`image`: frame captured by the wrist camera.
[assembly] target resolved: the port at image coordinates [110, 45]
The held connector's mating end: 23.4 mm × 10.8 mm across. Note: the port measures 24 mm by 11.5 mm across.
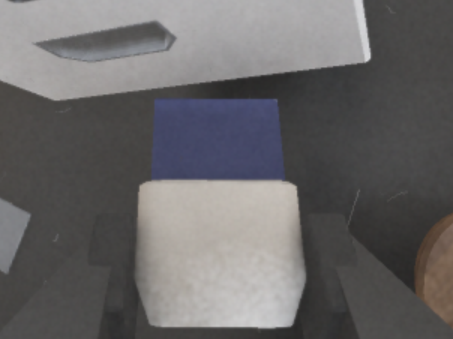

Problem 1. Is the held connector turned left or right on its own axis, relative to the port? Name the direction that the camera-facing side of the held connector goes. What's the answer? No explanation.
right
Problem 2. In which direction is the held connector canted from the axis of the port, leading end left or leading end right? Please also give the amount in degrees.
right, 0.3°
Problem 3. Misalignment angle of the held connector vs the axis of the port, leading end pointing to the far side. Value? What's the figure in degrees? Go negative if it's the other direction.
2.2
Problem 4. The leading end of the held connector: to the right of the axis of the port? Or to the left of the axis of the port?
right
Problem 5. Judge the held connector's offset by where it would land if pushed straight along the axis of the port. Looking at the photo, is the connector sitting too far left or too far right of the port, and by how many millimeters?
Too far right, 20 mm
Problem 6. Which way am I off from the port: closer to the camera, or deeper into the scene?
Deeper into the scene.
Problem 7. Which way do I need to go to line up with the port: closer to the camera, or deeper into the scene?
Closer to the camera.
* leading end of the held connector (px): (214, 106)
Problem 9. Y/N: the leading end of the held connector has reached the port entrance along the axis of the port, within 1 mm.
no
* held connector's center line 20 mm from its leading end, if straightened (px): (217, 217)
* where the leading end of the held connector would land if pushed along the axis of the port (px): (213, 68)
